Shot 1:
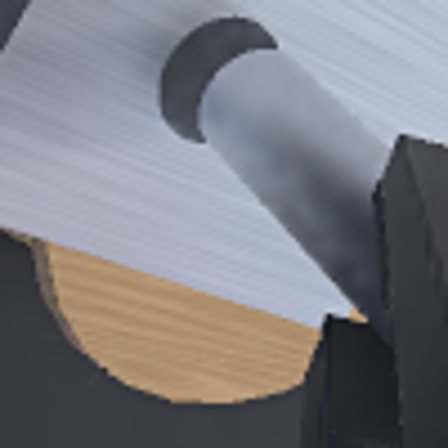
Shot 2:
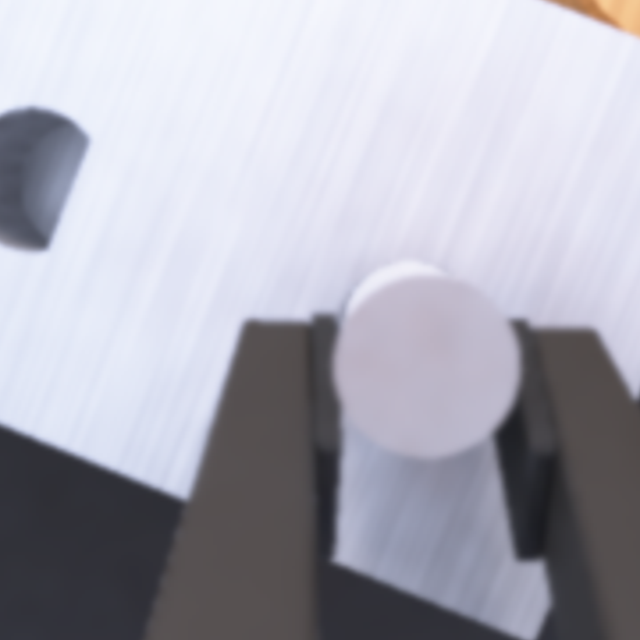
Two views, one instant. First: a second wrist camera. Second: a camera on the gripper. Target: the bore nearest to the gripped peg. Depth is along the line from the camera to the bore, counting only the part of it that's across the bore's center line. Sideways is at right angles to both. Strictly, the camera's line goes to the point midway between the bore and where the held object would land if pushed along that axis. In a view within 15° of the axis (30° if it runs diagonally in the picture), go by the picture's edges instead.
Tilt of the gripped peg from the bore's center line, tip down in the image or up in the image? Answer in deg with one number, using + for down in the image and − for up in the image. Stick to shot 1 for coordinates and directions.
-3
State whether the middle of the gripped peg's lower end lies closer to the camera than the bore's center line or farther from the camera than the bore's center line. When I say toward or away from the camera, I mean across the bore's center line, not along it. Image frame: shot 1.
Farther
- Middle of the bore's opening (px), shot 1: (220, 81)
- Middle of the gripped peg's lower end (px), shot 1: (253, 103)
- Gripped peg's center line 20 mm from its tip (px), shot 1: (352, 204)
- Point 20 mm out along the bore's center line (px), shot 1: (316, 167)
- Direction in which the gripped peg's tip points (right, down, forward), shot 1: [-0.50, -0.54, 0.68]
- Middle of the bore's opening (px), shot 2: (410, 334)
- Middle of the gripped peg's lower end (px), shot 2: (409, 326)
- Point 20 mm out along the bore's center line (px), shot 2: (403, 347)
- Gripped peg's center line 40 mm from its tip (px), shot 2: (423, 357)
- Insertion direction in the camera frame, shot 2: [0.07, -0.06, 1.00]
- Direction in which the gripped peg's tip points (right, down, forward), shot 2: [0.01, -0.06, 1.00]
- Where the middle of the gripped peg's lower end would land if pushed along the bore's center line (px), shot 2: (411, 323)
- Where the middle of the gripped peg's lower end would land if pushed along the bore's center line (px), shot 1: (229, 81)
